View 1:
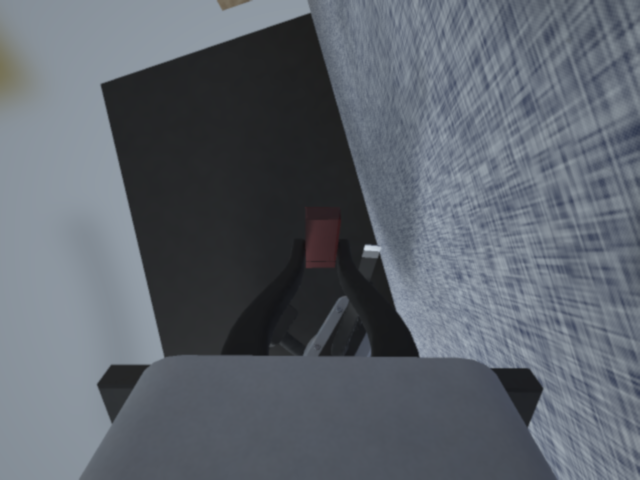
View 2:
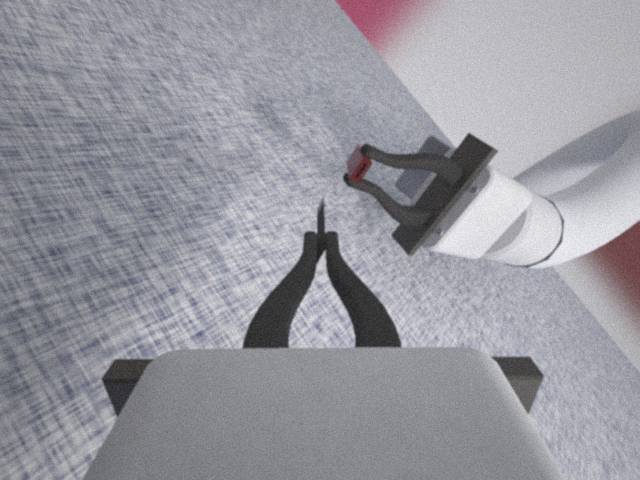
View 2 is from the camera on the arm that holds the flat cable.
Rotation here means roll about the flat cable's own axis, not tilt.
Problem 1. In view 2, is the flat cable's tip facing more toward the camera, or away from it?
away
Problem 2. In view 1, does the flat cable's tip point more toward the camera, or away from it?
toward
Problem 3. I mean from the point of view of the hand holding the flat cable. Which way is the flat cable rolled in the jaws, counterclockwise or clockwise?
clockwise
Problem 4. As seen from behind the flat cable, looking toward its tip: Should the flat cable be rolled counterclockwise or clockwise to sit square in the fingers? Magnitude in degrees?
27 deg counterclockwise
